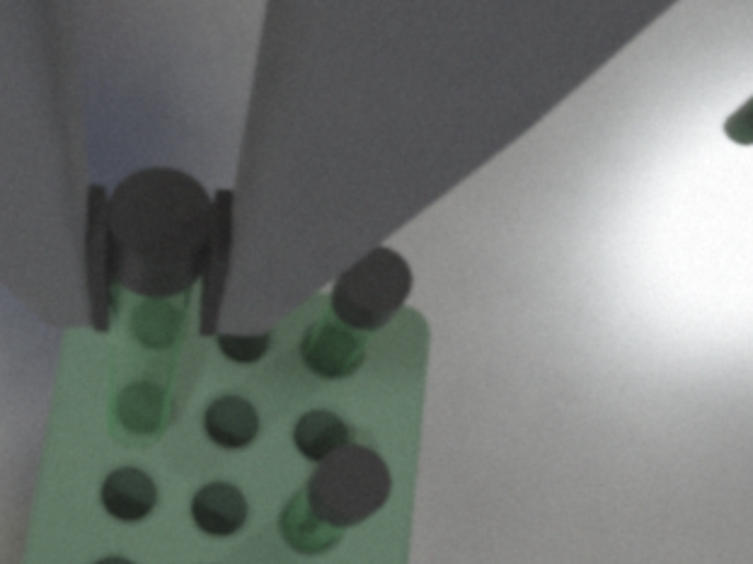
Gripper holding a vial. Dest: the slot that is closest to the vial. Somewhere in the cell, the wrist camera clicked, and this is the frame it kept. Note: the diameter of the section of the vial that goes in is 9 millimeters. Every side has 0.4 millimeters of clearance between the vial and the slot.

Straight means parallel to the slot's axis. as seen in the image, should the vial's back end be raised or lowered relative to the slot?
it should be lowered.
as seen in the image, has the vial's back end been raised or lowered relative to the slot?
it's been raised.
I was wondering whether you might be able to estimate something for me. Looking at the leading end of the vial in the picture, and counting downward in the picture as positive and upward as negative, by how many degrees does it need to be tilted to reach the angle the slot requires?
-6°
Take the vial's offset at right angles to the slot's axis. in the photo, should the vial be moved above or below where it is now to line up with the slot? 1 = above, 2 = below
2
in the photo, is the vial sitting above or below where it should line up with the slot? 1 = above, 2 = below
1
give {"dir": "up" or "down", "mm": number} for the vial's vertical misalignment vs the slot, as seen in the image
{"dir": "up", "mm": 4.3}
